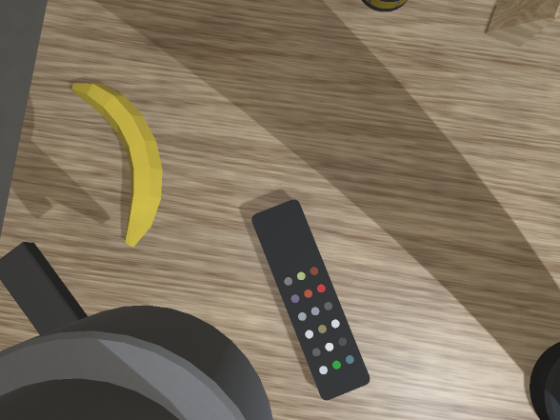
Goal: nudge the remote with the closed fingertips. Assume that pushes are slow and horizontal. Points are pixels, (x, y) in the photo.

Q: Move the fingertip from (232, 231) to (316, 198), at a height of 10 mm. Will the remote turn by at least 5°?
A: Yes
